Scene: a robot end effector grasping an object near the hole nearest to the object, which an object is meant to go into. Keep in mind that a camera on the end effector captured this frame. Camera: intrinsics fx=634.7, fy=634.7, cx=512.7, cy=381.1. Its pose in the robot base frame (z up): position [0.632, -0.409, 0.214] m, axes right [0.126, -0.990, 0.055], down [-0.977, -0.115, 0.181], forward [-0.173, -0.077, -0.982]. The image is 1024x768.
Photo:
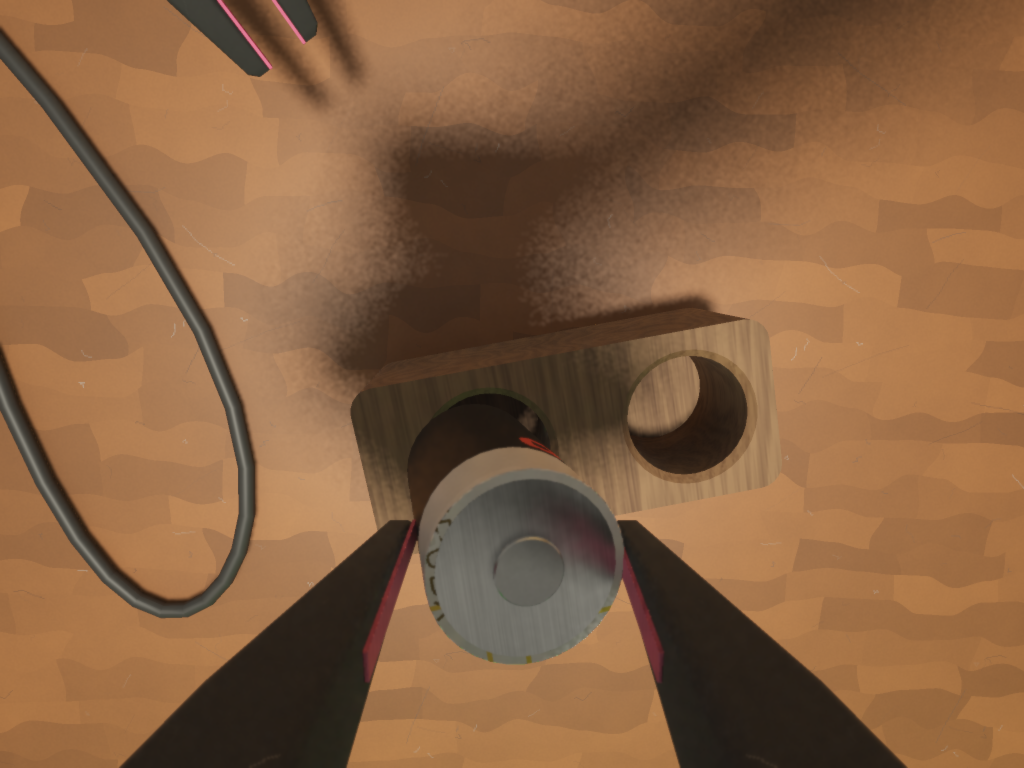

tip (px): (473,467)
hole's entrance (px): (489,455)
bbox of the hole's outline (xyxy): [427, 394, 551, 513]
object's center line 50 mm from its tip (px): (513,543)
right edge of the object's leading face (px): (536,463)
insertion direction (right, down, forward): [-0.05, -0.18, 0.98]
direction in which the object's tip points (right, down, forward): [-0.20, -0.13, 0.97]
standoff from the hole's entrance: 13.3 mm
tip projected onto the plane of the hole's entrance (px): (473,452)
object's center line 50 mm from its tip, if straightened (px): (471,557)
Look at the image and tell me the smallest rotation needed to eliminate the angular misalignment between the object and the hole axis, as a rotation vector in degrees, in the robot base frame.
[-8, -4, 0]
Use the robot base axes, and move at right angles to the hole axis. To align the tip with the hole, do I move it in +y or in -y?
-y
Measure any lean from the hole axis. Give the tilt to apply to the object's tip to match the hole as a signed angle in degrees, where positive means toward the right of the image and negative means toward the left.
+9°
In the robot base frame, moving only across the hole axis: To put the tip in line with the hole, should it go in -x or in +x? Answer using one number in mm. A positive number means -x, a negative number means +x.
0.3
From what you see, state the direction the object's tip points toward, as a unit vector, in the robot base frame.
[-0.06, 0.14, -0.99]
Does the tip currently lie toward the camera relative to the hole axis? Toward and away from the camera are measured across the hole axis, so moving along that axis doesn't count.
yes
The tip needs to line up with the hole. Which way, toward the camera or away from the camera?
away
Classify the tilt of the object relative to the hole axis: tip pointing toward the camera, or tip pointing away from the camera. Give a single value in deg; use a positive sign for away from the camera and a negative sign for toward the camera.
3
